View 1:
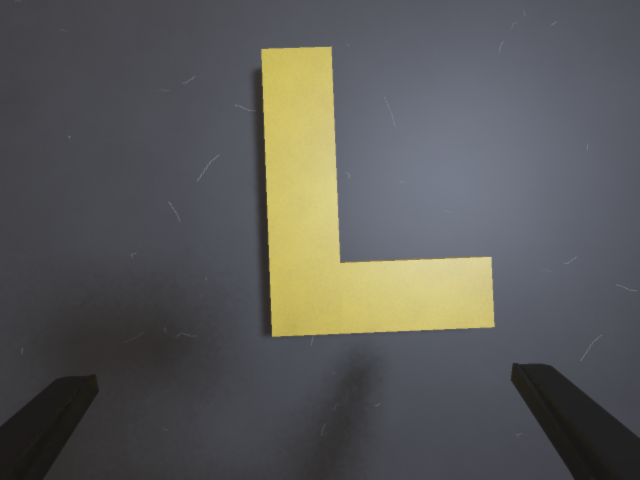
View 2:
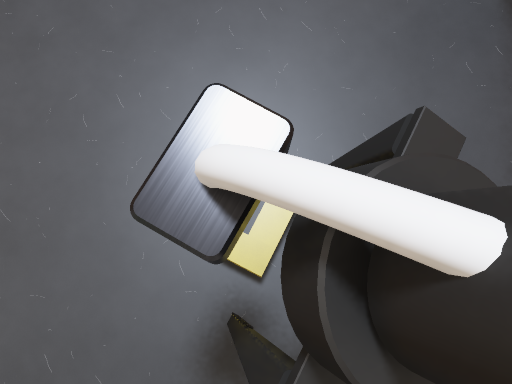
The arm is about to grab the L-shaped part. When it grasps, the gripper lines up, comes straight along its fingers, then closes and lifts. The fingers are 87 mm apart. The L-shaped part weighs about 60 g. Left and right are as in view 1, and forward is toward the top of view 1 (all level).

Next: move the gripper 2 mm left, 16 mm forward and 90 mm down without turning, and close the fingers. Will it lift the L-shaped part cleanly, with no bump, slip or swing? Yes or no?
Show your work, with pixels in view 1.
Open fingertips: [190, 279] and [415, 273]
Their height above the table: 0 mm
Way in: a finger hits the L-shaped part at [426, 298].
Answer: No
